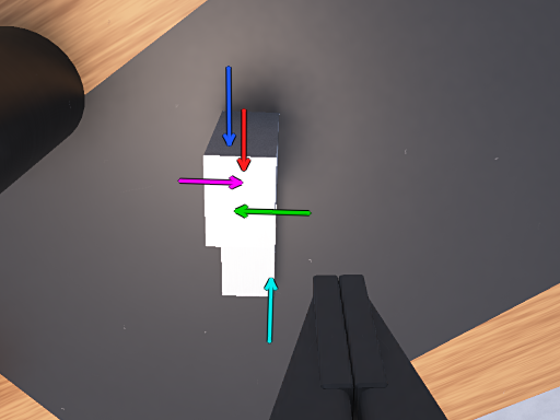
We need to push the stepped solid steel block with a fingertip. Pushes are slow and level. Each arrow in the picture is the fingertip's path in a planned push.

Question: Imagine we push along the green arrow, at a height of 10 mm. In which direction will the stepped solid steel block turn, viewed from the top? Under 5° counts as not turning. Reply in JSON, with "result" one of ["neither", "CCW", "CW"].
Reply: {"result": "CW"}
